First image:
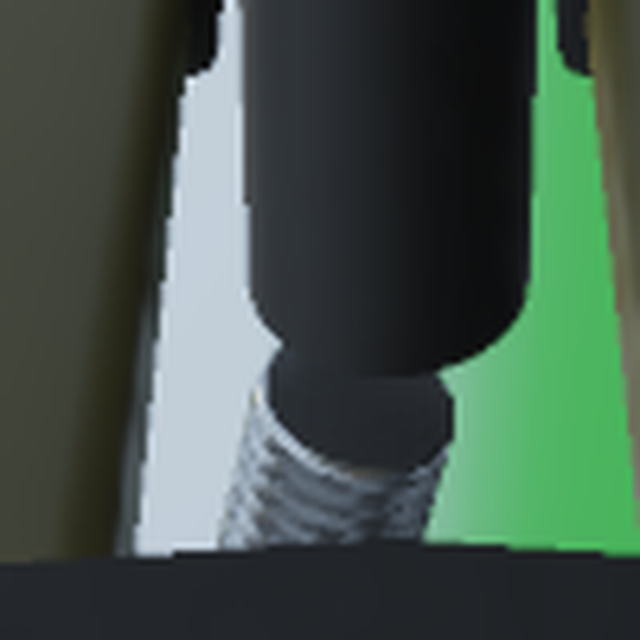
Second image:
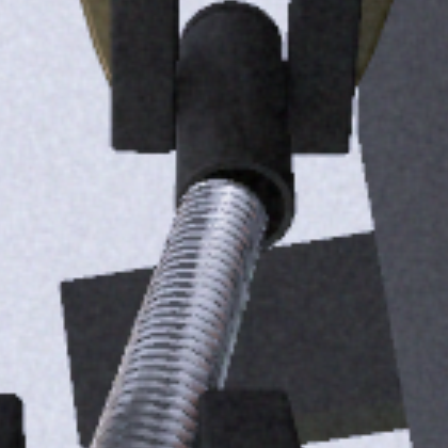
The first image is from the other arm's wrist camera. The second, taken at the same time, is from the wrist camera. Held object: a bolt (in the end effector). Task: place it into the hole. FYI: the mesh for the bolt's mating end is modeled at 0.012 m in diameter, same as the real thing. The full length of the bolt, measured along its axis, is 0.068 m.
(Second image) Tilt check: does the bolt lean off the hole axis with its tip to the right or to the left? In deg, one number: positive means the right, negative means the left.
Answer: 11
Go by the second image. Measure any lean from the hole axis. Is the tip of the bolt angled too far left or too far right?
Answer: Too far right
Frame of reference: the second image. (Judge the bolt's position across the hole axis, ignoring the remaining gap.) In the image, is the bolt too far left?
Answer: Yes
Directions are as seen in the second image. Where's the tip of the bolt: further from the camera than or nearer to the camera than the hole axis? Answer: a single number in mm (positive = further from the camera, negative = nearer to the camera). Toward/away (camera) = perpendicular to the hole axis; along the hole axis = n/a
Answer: -3.1
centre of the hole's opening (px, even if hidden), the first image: (388,280)
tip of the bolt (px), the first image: (357,395)
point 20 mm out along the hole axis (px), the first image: (388,525)
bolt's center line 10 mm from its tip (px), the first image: (326,515)
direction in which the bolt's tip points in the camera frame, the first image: [0.19, -0.83, -0.52]
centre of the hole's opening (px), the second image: (235,209)
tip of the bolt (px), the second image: (223,216)
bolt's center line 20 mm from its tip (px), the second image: (193,309)
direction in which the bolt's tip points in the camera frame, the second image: [0.22, -0.63, 0.75]
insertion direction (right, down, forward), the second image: [0.03, -0.64, 0.77]
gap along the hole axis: 6.0 mm
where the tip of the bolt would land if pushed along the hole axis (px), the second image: (222,190)
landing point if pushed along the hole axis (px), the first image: (357,318)
